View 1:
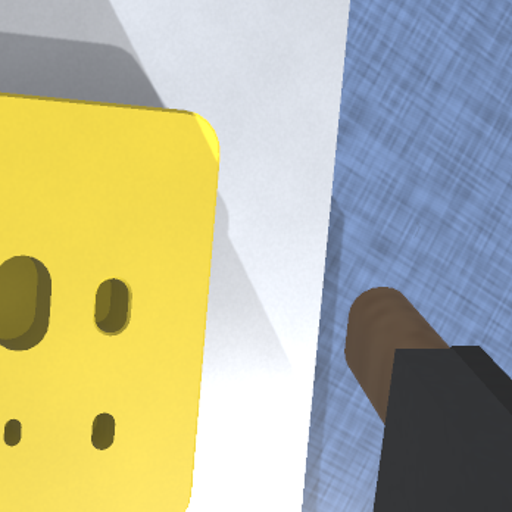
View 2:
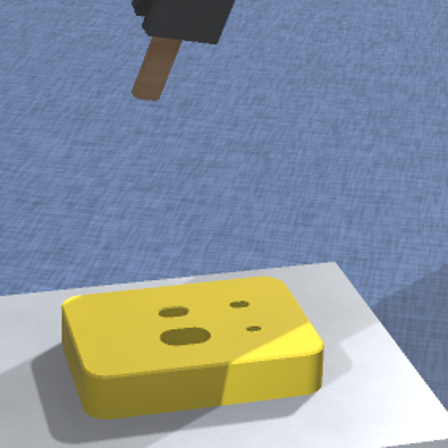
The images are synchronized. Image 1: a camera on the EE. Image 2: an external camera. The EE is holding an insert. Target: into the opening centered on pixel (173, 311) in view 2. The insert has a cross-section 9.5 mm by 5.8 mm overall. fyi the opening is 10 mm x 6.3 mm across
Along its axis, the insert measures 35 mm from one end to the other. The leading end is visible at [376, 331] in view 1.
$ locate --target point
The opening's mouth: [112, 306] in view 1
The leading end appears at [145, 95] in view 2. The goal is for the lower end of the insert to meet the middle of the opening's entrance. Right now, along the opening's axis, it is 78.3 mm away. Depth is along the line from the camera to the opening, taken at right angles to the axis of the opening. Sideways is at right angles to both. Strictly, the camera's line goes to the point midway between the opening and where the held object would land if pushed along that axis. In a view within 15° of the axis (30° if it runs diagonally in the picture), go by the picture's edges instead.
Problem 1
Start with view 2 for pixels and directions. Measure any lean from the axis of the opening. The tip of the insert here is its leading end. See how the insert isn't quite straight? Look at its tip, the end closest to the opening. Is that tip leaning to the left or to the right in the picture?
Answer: Left
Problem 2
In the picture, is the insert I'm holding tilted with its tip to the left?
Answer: Yes
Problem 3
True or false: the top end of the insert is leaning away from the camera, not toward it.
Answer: False
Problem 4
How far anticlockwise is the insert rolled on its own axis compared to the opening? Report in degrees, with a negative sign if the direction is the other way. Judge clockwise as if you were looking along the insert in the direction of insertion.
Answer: 6
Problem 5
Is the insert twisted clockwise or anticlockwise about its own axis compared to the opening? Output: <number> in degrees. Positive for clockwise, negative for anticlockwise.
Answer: -6
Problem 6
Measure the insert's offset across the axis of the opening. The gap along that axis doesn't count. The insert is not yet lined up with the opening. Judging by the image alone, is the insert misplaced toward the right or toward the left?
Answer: Toward the left
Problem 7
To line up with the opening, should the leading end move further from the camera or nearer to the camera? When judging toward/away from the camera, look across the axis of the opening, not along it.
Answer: Further
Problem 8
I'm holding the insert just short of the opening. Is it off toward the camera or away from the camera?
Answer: It's off toward the camera.
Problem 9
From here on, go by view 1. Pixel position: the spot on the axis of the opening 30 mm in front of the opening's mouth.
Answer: [175, 337]
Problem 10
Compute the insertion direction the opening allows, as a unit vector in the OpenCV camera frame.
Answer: [-0.28, -0.11, 0.95]
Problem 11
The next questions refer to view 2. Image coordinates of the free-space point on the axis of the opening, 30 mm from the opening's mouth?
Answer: [174, 231]
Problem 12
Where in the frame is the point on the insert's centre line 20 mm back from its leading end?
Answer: [165, 42]
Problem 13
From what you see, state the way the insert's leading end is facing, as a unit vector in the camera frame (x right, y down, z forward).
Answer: [-0.32, 0.79, 0.52]
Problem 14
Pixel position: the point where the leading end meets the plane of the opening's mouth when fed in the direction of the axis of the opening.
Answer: [144, 314]
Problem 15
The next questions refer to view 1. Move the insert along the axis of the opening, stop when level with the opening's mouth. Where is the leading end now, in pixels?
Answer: [116, 252]
